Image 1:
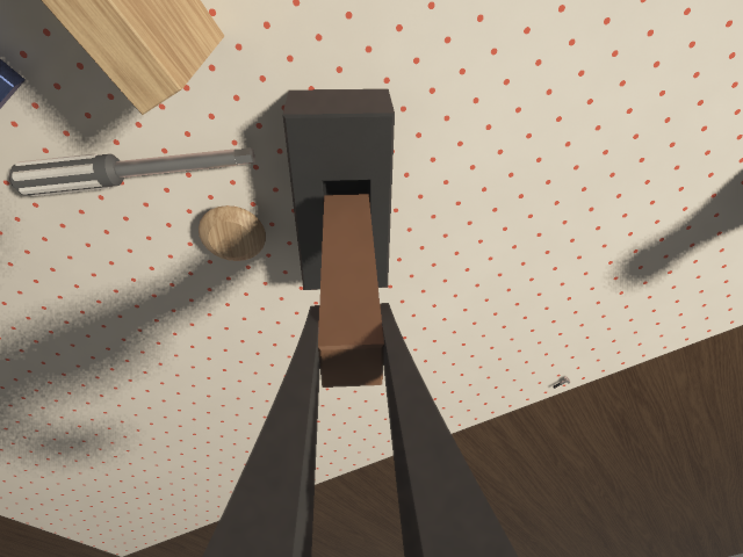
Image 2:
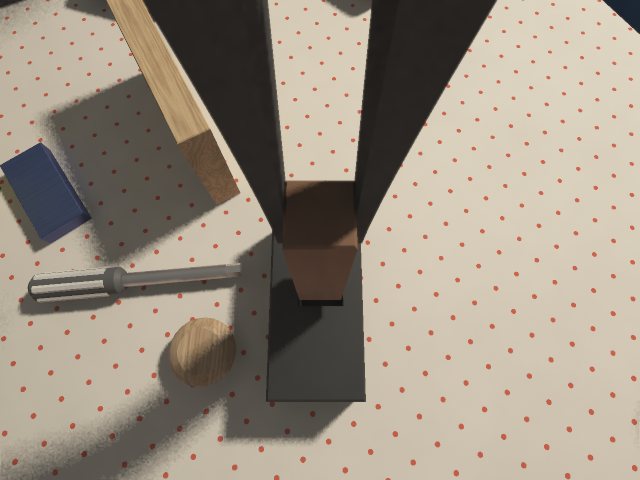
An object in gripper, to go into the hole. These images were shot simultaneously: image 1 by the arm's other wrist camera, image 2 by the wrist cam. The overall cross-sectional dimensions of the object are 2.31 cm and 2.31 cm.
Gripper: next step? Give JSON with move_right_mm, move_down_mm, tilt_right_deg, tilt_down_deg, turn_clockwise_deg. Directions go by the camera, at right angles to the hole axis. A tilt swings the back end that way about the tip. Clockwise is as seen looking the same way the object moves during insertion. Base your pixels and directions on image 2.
{"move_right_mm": 0.1, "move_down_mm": 0.0, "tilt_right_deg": 0, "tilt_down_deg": 0, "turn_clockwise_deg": 0}
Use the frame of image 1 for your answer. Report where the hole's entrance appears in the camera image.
(347, 201)
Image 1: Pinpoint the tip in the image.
(347, 212)
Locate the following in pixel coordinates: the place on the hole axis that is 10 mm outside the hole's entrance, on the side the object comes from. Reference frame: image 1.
(347, 211)
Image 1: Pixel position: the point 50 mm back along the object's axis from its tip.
(348, 270)
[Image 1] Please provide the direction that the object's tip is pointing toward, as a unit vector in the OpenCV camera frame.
[-0.06, -0.64, 0.77]
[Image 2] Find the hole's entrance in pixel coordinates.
(320, 283)
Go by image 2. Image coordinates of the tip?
(320, 280)
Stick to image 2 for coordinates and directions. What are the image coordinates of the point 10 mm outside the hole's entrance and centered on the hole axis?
(320, 280)
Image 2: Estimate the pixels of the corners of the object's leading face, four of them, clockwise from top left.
(301, 262), (338, 262), (339, 298), (301, 298)
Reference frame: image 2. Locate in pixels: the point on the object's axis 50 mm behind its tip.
(320, 258)
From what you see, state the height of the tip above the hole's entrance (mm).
11.7 mm
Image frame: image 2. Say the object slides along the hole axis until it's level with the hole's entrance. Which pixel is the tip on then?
(320, 284)
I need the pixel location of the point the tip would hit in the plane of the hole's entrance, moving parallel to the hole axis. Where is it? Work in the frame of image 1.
(346, 201)
